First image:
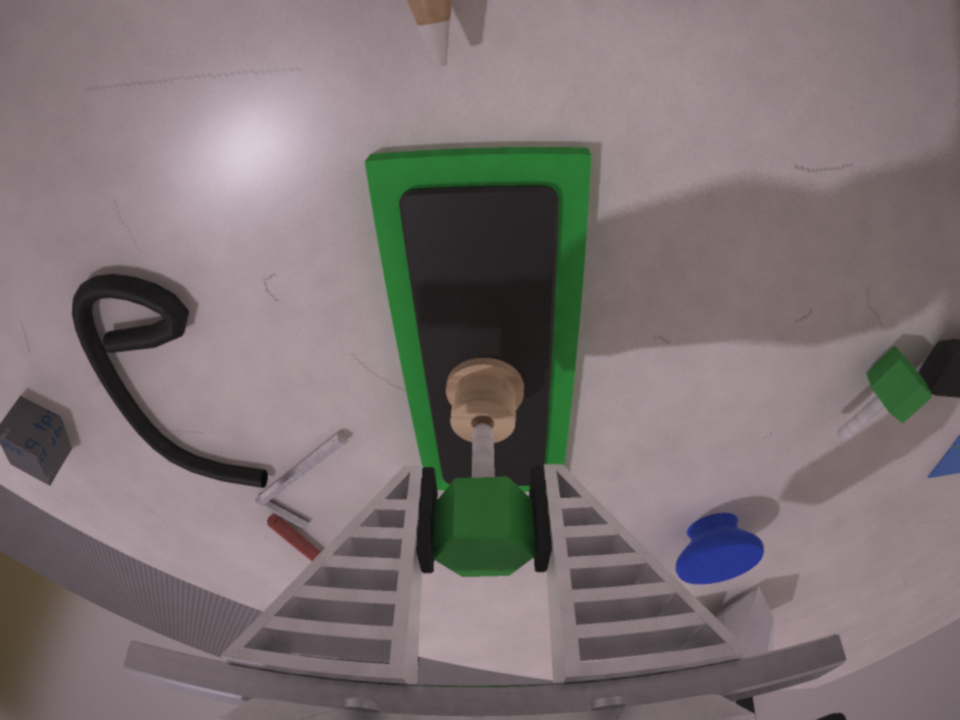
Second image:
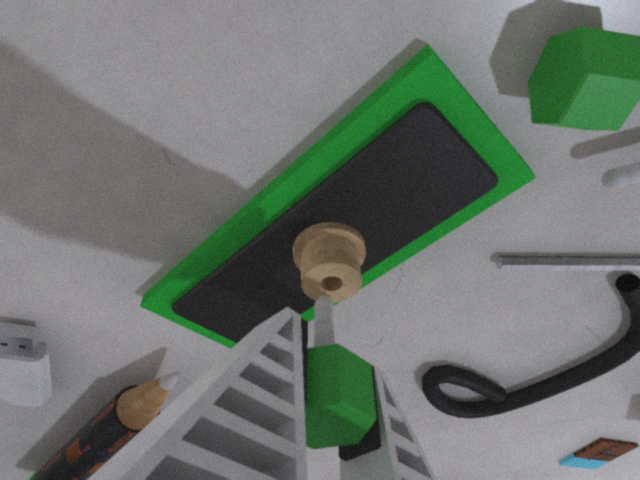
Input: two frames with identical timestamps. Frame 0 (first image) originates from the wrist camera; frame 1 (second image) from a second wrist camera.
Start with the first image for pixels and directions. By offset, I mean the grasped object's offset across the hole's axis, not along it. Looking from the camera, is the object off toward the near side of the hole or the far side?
Near side
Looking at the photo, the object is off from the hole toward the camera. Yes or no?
Yes
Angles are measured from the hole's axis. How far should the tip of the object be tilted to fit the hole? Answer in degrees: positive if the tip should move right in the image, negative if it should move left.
+3°
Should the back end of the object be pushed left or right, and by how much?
Left, 3°
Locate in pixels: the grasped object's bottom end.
[482, 426]
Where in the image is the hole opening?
[482, 423]
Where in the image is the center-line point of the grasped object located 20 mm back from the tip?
[483, 502]
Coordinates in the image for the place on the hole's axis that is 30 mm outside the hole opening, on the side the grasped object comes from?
[474, 538]
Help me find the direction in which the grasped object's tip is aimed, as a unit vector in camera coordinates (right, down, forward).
[0.00, -0.66, 0.75]
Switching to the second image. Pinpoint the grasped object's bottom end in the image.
[323, 298]
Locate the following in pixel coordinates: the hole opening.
[331, 283]
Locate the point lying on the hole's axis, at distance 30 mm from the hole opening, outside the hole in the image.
[340, 398]
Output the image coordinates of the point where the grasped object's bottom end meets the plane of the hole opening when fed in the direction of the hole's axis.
[323, 288]
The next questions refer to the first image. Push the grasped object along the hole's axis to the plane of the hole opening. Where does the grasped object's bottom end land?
[483, 415]
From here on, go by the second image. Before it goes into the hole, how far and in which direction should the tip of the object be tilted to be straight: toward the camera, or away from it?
3° toward the camera
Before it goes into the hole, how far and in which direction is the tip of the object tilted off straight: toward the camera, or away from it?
3° away from the camera
